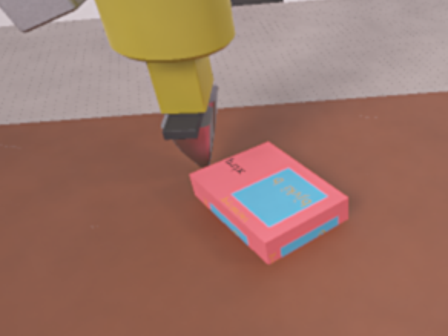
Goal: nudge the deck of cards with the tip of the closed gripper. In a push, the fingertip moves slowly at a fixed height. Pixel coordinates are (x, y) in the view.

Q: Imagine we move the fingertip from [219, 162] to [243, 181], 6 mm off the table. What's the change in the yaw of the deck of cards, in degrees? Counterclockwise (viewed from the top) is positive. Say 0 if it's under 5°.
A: 0
